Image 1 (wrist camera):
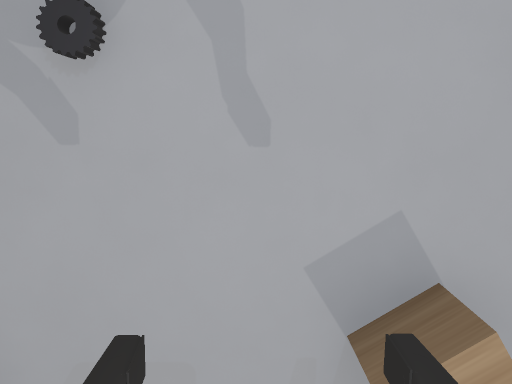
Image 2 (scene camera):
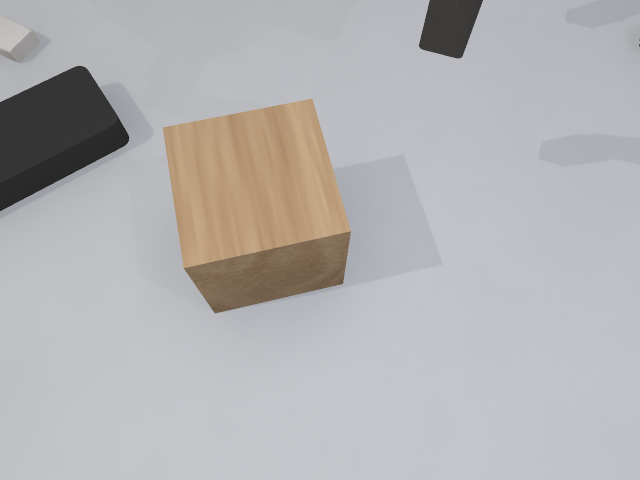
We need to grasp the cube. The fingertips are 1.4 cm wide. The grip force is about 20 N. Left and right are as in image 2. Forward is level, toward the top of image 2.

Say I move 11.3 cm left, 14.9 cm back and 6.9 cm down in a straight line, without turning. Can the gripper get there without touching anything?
No
